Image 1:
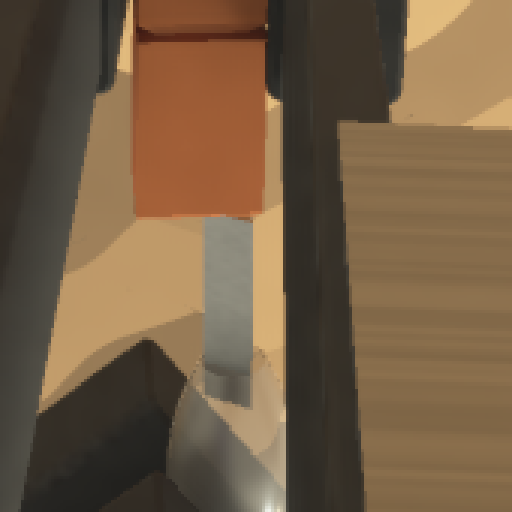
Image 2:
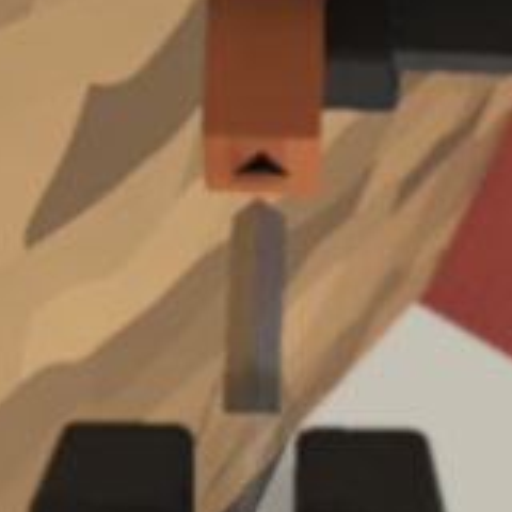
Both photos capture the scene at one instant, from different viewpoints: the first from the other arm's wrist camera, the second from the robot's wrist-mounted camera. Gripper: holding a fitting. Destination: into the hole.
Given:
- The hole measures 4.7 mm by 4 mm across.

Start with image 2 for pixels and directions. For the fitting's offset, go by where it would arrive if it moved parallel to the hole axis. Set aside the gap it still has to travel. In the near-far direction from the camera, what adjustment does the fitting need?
Move it nearer the camera.
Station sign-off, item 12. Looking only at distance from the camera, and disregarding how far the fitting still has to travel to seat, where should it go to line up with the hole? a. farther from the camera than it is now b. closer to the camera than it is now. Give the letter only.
b
